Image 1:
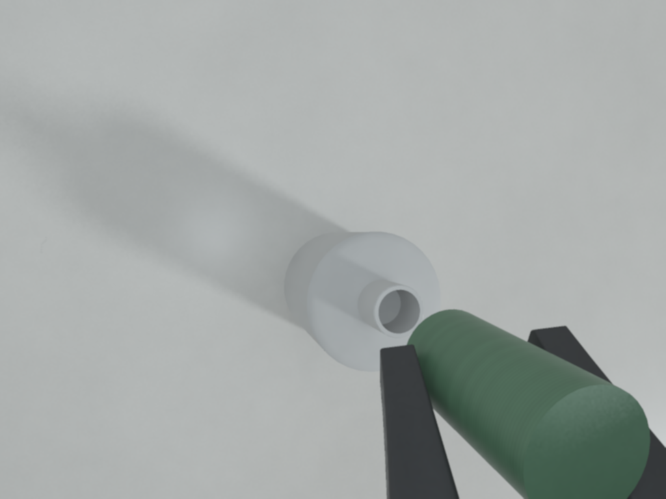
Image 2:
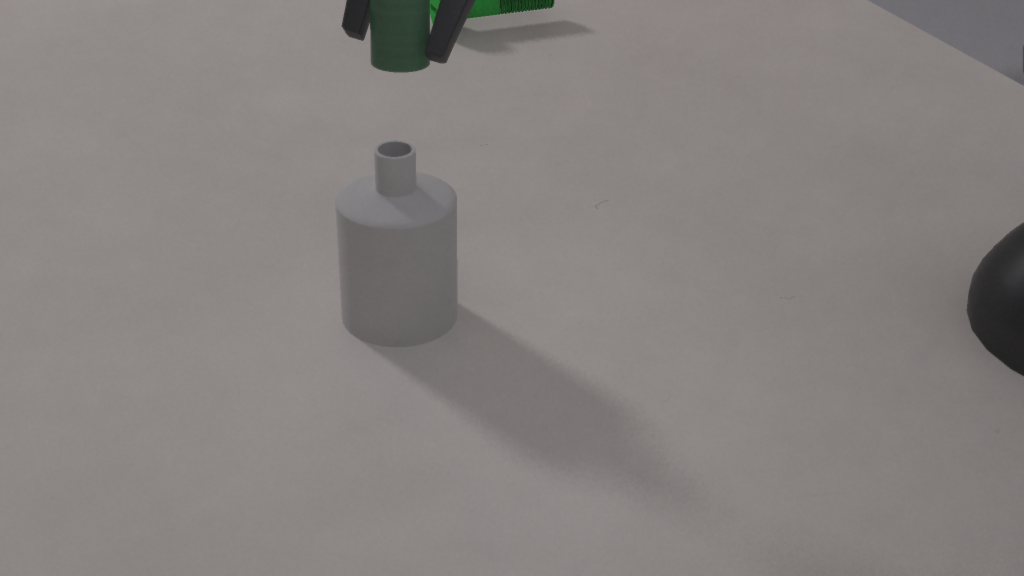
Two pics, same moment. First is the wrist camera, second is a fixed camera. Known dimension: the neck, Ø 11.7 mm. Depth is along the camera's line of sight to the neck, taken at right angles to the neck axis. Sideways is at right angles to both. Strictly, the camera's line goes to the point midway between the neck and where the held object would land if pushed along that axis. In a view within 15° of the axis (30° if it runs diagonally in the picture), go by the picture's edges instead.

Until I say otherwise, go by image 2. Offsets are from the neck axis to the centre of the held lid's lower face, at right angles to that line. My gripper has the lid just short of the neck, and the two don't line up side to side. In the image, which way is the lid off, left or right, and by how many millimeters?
Right, 2 mm
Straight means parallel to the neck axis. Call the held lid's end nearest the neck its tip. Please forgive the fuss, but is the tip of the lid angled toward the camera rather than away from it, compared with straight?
Yes
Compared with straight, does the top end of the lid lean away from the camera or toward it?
away
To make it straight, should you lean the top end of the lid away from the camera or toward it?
toward
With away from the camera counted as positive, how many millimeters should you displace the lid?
-3 mm
